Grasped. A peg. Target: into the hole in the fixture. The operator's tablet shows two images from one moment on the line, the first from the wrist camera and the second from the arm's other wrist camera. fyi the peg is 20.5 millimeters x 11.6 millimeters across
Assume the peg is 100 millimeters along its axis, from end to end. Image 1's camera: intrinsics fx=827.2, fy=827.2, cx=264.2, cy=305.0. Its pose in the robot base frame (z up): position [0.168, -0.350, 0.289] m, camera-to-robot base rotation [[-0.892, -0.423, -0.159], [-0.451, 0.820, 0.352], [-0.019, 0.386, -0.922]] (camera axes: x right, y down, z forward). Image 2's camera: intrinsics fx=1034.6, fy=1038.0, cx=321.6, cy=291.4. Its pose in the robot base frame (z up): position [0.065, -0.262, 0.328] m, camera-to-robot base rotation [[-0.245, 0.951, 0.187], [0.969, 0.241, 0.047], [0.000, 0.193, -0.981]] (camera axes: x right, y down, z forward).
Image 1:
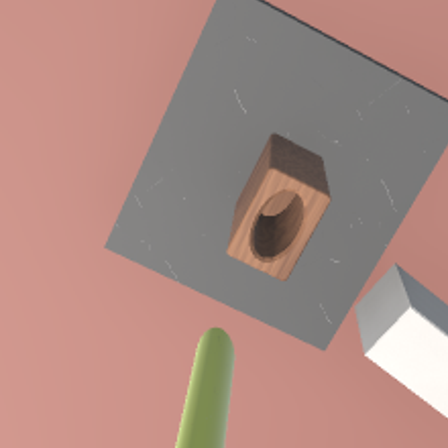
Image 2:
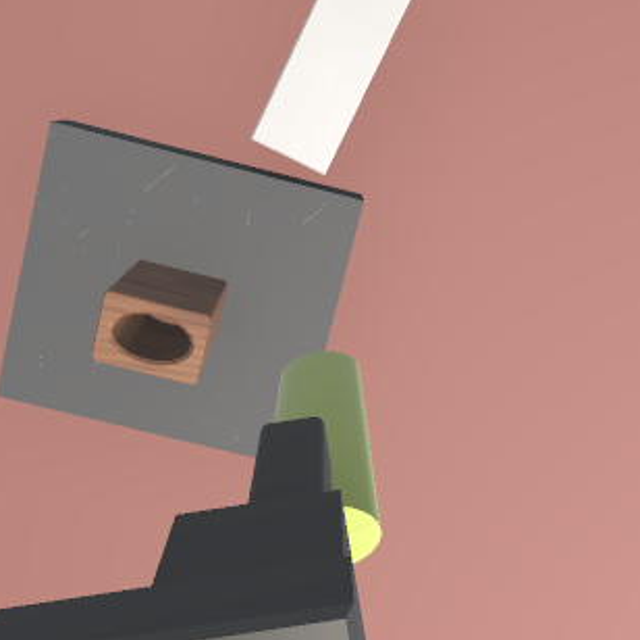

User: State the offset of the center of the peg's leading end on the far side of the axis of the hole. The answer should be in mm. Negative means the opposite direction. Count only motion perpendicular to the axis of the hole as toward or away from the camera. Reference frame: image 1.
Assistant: 42
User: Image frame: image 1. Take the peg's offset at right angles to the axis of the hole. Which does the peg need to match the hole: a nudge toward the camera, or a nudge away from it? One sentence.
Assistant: It needs a nudge toward the camera.
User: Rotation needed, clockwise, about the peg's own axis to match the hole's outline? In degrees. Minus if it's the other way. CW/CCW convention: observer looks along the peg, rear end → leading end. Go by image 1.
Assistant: 23
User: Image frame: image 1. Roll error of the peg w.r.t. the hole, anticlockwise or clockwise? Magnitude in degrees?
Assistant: 23 degrees anticlockwise
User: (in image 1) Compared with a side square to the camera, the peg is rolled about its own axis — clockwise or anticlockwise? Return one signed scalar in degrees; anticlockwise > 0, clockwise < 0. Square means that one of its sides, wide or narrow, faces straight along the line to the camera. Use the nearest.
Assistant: 6
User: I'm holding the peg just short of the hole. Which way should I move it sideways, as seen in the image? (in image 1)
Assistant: Right.
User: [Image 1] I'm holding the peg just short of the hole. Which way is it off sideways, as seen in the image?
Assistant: Left.
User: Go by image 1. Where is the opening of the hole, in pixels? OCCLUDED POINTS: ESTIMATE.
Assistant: (278, 226)
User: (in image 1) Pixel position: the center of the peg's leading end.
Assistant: (215, 358)
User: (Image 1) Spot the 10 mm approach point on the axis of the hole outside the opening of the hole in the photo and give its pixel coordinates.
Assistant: (278, 237)
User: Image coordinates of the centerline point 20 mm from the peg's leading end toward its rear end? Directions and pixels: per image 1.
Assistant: (209, 391)
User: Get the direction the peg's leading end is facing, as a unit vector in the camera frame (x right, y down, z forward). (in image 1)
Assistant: [0.02, -0.39, 0.92]
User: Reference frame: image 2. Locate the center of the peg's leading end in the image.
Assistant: (320, 373)
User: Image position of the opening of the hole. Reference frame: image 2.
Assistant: (150, 338)
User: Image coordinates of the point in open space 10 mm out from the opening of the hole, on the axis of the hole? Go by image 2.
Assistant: (144, 347)
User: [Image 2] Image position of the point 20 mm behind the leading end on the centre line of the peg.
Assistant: (319, 396)
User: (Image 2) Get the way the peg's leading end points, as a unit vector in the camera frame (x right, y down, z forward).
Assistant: [0.00, -0.19, 0.98]
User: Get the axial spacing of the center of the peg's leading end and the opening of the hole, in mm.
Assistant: 1
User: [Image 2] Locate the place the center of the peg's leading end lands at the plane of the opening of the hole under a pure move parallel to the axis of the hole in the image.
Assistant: (320, 372)
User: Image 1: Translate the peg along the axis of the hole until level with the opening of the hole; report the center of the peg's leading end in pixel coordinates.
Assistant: (215, 357)
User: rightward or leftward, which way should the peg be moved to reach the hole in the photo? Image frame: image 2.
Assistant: leftward
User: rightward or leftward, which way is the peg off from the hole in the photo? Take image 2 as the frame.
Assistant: rightward
